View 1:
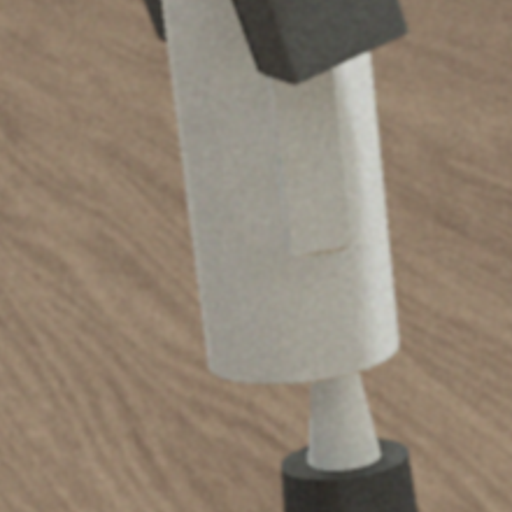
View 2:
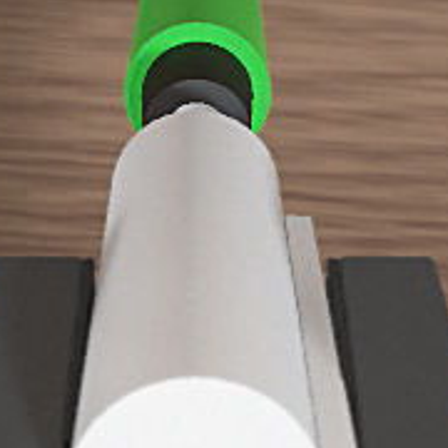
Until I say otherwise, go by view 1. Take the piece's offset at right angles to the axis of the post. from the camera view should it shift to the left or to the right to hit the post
to the right

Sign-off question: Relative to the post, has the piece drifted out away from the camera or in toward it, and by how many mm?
In toward the camera, 0.9 mm

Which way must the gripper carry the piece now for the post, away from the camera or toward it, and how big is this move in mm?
Away from the camera, 0.9 mm.

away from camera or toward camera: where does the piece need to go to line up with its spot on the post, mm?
away from camera, 0.9 mm
